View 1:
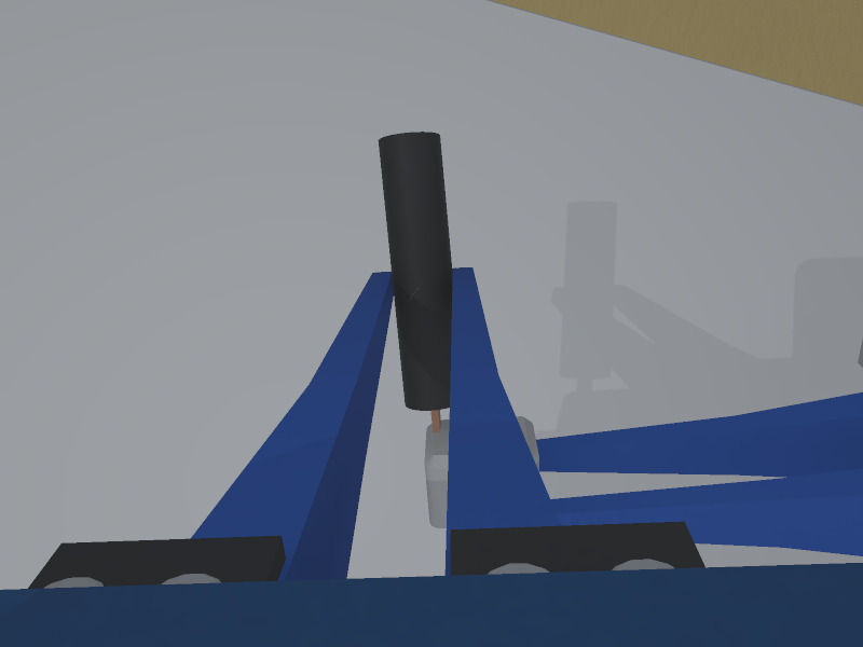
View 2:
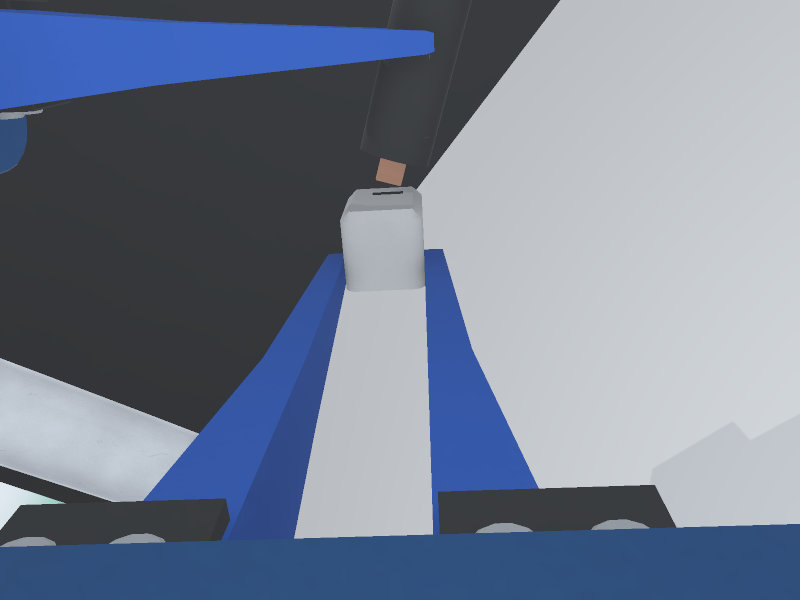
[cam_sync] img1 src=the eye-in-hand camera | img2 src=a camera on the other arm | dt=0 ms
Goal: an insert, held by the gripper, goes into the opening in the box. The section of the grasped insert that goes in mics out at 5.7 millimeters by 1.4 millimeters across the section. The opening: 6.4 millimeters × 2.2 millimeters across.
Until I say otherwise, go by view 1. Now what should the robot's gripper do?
Tilt the insert's tail end 17 degrees to the near side, pivoting on its tip. Shift the insert 4.1 mm right. Then slide it straight in.
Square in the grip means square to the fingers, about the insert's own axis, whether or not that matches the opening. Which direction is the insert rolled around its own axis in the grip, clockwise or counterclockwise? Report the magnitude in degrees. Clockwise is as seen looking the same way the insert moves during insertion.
0 degrees
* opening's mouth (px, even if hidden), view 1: [458, 433]
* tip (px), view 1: [437, 428]
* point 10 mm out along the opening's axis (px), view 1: [455, 389]
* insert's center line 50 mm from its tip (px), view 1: [412, 172]
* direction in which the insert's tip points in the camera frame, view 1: [0.09, 0.99, 0.12]
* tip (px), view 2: [388, 182]
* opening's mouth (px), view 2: [387, 193]
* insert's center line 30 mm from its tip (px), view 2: [423, 37]
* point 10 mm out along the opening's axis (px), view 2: [384, 145]
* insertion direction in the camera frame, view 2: [0.06, 0.92, 0.39]
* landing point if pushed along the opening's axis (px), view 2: [388, 188]
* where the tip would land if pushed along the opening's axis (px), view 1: [437, 434]
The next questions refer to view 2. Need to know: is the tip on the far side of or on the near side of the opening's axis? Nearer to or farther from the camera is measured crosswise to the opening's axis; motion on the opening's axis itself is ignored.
far side
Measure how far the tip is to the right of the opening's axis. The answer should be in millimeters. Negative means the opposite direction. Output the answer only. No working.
+0.3
